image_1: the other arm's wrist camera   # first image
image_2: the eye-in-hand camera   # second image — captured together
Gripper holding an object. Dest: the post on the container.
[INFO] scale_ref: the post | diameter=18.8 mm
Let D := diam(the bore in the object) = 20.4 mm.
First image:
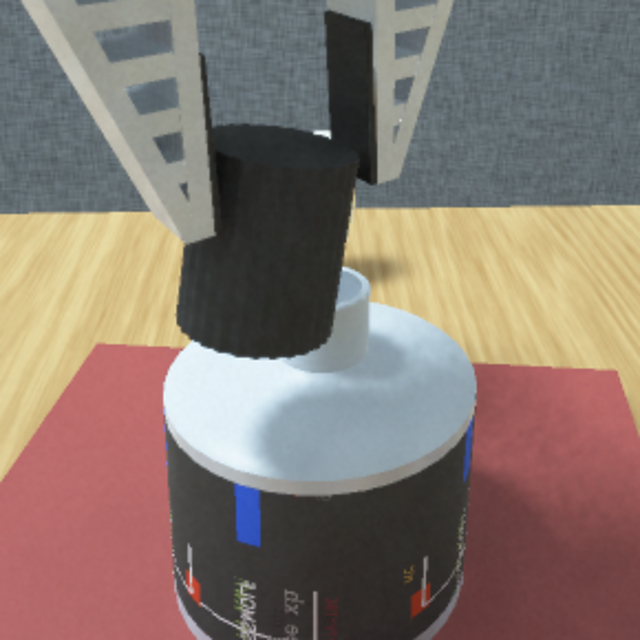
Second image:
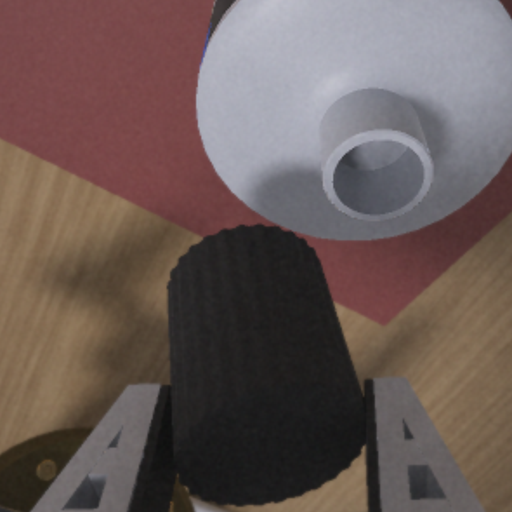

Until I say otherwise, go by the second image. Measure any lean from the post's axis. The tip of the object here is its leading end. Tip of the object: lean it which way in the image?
Right
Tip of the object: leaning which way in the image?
Left
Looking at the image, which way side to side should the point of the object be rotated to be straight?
Right
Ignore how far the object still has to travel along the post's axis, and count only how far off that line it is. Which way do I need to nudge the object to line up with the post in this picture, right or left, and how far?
Right, 23.2 mm
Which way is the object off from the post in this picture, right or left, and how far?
Left, 23.2 mm
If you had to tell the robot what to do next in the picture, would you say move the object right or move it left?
I'd say move it right.
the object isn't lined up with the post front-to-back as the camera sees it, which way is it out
back, away from the camera
